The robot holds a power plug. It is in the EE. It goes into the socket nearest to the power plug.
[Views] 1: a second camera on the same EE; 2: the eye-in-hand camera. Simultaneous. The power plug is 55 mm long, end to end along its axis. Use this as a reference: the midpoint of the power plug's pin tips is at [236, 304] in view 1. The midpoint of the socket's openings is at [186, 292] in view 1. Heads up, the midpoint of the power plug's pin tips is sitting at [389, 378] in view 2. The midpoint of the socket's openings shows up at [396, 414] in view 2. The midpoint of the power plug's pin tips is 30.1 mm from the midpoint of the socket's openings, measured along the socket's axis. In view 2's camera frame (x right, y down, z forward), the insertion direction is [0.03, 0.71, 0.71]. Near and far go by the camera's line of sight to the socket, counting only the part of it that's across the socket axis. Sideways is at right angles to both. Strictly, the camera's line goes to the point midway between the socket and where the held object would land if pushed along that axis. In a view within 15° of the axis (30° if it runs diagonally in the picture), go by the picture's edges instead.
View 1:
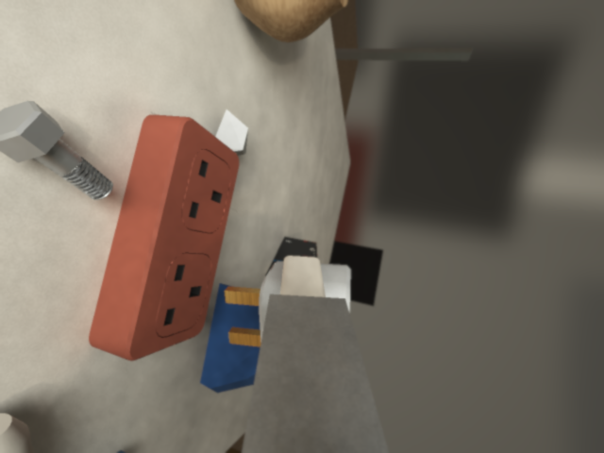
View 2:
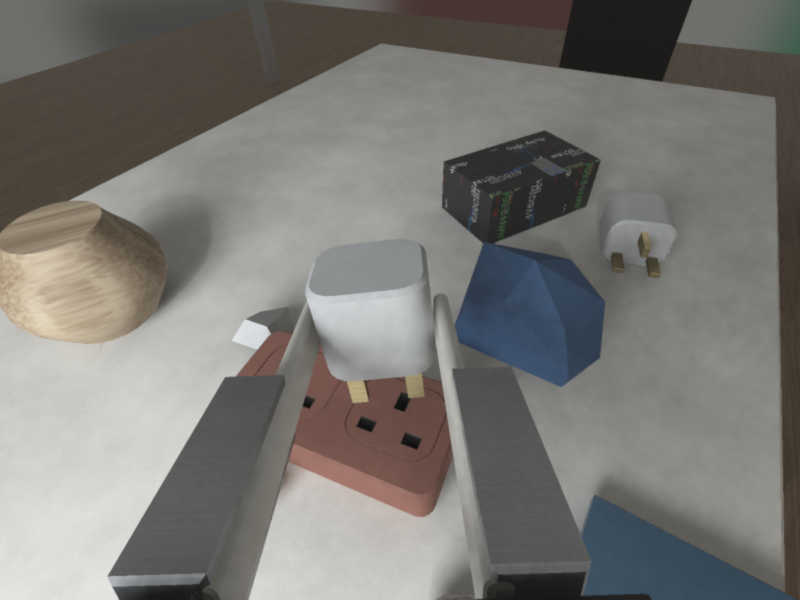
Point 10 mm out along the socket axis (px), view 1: [202, 297]
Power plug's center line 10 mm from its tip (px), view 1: [255, 305]
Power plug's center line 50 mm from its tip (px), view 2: [369, 278]
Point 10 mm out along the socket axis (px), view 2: [395, 403]
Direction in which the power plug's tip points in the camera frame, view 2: [0.12, 0.80, 0.59]
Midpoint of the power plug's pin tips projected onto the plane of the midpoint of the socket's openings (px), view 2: [392, 416]
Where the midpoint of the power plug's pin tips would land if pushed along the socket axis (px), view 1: [185, 290]
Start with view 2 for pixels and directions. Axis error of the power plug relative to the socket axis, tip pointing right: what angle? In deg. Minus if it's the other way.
+4
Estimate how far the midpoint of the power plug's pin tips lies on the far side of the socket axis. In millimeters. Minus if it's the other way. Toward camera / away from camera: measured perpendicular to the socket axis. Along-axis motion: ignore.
-0.7
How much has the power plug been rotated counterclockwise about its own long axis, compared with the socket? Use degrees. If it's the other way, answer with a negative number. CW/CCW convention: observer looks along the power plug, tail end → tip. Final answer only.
+24
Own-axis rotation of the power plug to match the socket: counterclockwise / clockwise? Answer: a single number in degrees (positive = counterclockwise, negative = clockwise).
-24
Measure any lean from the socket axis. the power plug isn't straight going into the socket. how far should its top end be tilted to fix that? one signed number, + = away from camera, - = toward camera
-9°
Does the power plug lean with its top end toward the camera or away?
away
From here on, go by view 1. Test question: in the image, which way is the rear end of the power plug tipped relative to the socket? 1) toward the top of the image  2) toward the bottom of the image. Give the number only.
1
